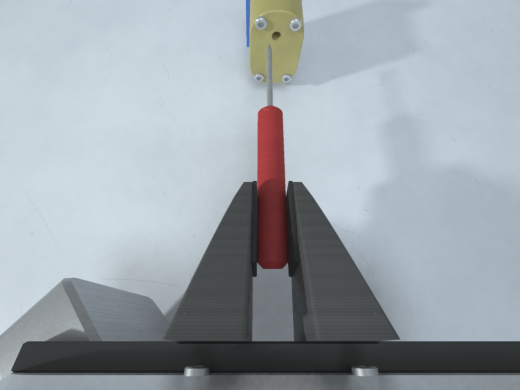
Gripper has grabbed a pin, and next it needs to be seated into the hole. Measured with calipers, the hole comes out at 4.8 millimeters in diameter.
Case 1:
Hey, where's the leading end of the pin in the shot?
(269, 44)
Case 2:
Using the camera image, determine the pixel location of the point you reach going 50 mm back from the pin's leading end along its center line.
(270, 133)
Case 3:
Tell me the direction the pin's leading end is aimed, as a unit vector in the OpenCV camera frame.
[0.00, -0.94, 0.34]
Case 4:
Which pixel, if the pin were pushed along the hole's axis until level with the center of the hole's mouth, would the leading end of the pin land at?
(268, 28)
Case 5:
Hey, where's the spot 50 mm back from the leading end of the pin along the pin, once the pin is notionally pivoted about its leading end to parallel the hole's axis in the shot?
(270, 133)
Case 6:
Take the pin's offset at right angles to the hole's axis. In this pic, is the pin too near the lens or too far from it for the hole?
Too near
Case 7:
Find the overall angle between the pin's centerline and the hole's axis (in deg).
0 degrees
